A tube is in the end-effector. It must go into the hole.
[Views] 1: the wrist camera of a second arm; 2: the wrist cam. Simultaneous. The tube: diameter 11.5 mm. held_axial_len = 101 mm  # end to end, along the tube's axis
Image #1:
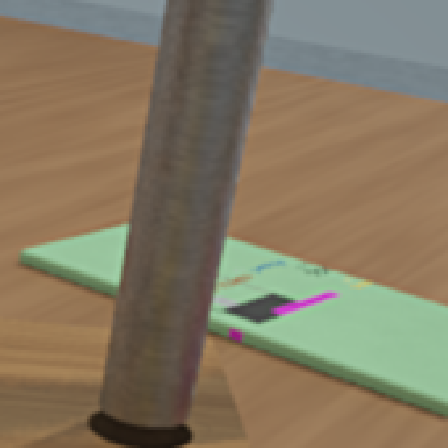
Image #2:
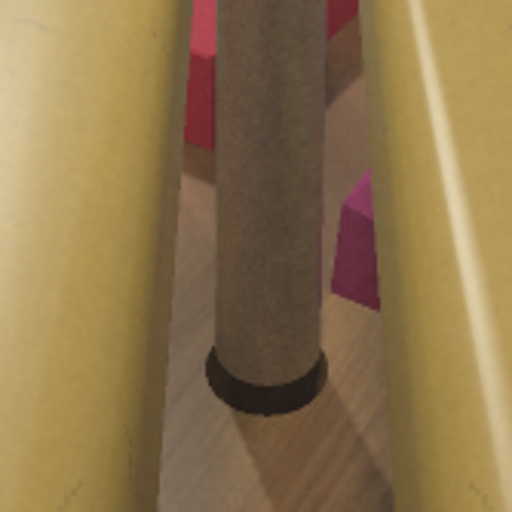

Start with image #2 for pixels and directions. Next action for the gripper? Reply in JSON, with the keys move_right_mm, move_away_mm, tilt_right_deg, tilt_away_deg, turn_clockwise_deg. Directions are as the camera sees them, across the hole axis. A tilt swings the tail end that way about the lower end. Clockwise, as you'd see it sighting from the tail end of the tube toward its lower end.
{"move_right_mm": -0.1, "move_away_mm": 0.0, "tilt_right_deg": 0, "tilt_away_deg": 0, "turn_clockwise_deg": 0}
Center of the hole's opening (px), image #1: (140, 428)
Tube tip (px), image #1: (144, 408)
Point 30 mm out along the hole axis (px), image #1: (183, 191)
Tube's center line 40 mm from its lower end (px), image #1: (205, 76)
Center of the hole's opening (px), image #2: (266, 367)
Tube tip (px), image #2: (267, 345)
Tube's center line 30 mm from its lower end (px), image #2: (270, 98)
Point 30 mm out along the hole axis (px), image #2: (269, 122)
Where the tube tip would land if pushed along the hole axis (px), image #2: (267, 367)
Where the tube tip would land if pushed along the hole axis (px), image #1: (140, 428)
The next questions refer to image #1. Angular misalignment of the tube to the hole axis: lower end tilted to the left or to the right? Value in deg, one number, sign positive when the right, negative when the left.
-0.2
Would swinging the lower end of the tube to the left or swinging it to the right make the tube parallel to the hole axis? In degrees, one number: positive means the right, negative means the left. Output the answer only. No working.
0.2
